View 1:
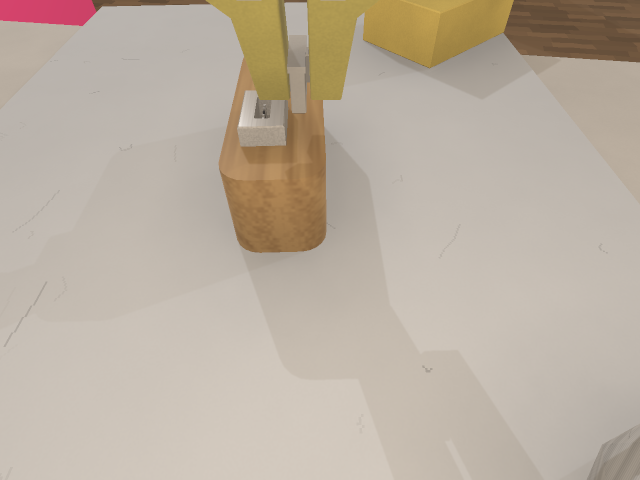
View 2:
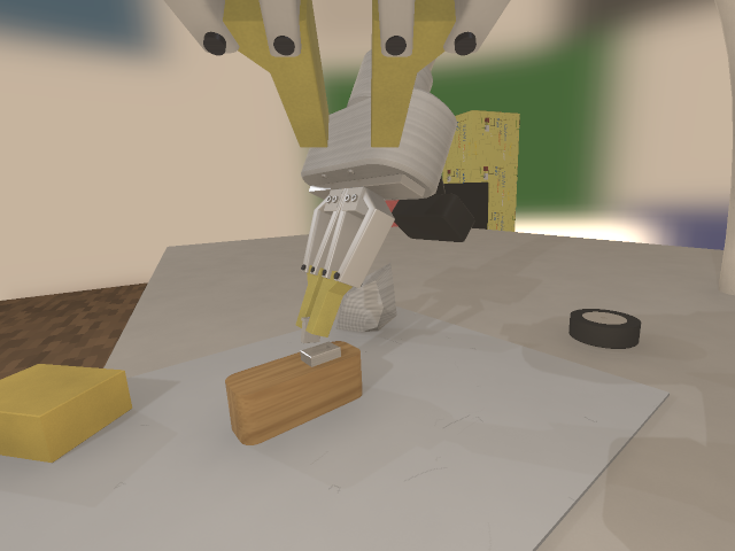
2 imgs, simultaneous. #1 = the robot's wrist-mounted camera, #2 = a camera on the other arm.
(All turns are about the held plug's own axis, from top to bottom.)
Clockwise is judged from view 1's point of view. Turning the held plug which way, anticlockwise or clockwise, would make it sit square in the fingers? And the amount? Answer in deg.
0.0°
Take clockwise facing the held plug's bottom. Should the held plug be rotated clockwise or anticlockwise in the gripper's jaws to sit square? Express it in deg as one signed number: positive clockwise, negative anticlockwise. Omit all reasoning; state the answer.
0.0
